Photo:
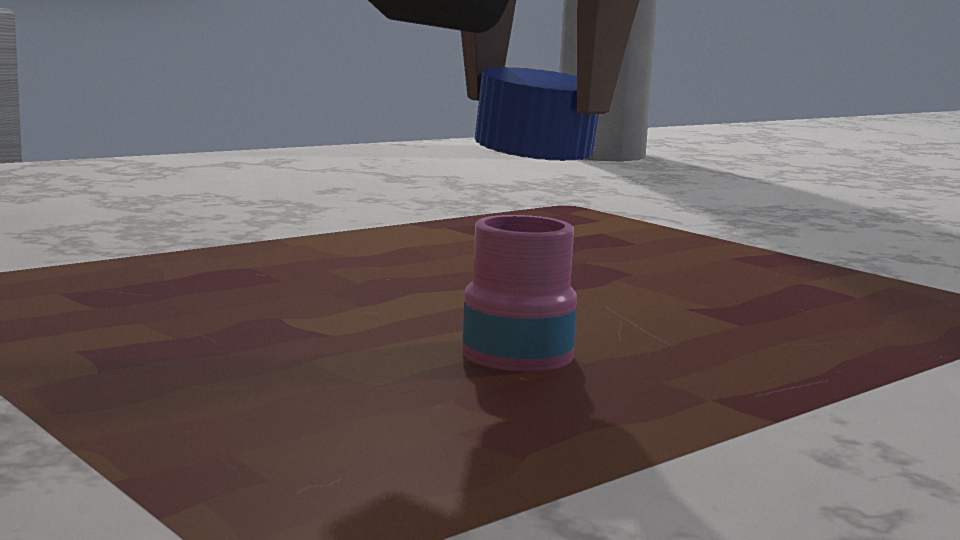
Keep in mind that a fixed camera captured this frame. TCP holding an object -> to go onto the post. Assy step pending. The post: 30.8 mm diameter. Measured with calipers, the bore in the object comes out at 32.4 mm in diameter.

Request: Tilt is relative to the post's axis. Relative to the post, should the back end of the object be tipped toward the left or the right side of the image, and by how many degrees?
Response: Toward the left side, 4 degrees
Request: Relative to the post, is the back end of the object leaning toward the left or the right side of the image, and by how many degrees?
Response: Toward the right side, 4 degrees
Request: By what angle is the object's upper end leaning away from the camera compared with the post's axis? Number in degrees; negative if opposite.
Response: -4
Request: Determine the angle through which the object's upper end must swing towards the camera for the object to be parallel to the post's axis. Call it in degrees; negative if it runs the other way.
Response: -4
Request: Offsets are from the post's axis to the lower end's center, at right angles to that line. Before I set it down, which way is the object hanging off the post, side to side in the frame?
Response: Right
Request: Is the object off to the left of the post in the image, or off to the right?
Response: It's off to the right.
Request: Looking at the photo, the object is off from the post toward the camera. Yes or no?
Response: No
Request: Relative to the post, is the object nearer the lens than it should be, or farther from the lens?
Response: Farther
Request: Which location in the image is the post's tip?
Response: (524, 224)
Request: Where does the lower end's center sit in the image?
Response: (533, 146)
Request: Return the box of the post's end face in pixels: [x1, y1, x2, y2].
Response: [477, 215, 571, 233]
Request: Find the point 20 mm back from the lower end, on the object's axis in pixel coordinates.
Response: (542, 81)
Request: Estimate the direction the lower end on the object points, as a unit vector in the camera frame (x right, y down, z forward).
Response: [-0.11, 0.94, 0.31]
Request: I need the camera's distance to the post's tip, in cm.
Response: 36.2 cm
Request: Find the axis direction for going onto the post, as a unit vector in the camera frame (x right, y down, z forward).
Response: [-0.04, 0.97, 0.23]
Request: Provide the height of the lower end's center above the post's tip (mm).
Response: 23.9 mm
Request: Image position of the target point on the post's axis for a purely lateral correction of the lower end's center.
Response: (528, 147)
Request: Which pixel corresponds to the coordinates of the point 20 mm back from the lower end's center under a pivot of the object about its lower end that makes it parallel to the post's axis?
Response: (537, 80)
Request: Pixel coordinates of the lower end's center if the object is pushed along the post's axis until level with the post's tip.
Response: (529, 221)
